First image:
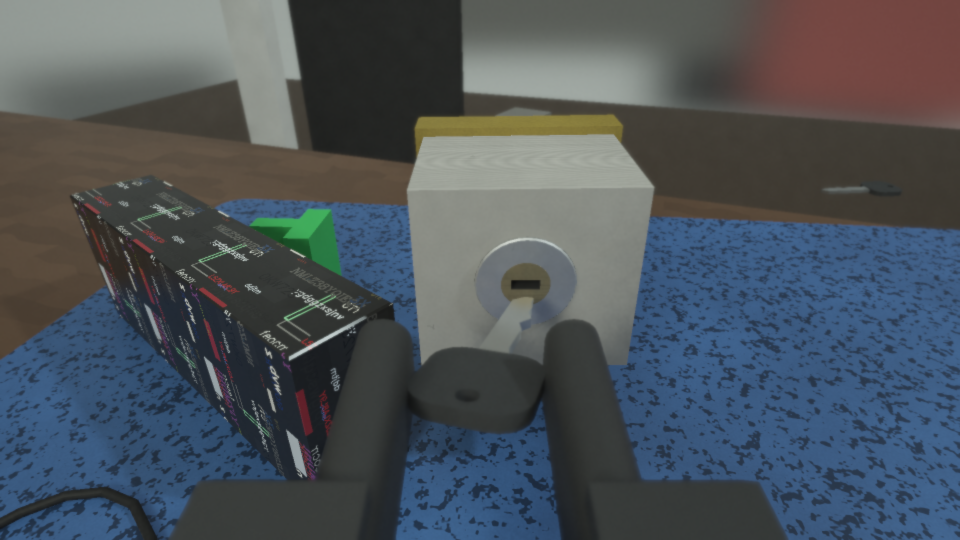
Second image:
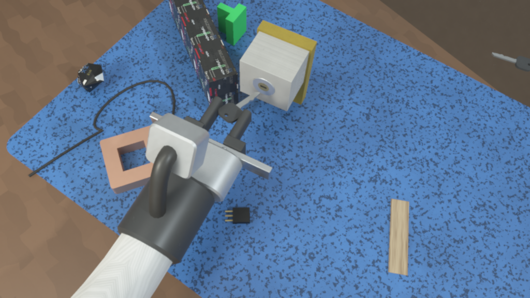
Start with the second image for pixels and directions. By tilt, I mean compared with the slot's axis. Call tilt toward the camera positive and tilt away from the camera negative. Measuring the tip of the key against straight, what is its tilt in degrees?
-8°

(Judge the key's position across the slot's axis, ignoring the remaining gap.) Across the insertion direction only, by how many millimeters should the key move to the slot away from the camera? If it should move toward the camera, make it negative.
+1.3 mm

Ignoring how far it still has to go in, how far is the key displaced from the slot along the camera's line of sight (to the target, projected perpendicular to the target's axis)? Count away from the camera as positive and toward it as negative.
-1.3 mm

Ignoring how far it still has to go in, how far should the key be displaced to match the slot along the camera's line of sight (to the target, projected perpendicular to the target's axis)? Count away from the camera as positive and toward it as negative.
+1.3 mm

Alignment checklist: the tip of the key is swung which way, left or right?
right

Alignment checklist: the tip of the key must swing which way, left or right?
left

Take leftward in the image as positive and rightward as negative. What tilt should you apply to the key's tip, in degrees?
19°
